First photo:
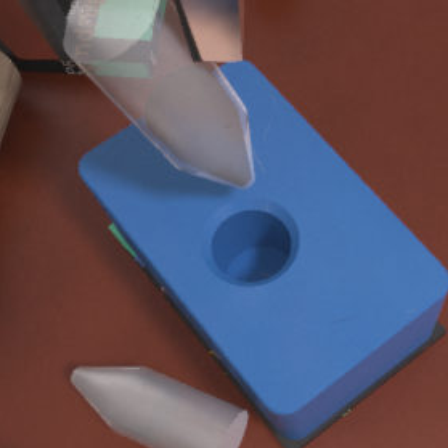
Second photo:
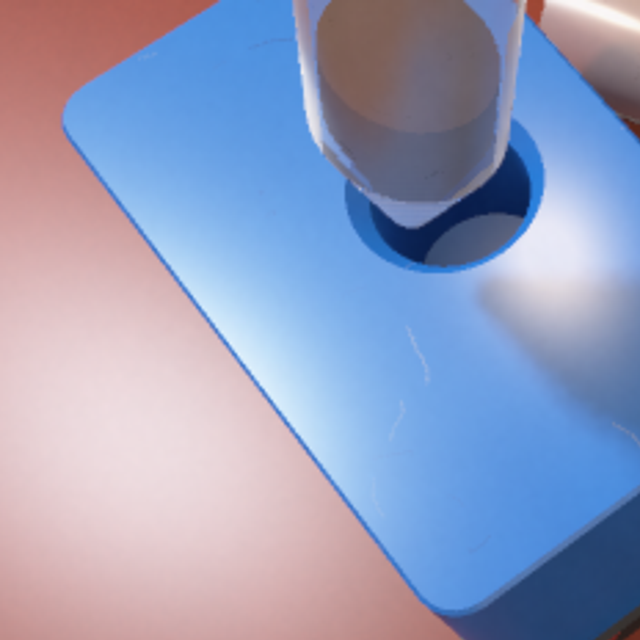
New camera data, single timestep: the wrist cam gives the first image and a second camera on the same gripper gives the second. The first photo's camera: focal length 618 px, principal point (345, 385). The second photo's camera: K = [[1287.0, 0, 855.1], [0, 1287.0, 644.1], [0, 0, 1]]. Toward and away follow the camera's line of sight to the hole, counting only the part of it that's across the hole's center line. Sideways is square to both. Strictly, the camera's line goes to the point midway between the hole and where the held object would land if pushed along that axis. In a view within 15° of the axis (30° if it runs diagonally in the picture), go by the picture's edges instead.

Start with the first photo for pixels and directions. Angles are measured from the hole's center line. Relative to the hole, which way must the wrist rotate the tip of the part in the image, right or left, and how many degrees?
Left, 18 degrees
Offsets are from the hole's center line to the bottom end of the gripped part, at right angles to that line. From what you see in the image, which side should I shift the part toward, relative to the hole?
The left
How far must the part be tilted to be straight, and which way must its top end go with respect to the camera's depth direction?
7 degrees, top end toward the camera
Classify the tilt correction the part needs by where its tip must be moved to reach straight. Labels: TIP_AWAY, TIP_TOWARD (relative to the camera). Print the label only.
TIP_AWAY
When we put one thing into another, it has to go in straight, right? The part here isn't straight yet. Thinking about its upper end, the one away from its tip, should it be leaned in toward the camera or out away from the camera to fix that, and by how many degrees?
In toward the camera, 7 degrees.
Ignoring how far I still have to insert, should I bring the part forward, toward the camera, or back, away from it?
I should bring it forward.
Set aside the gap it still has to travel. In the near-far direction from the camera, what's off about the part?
It's too far from the camera.
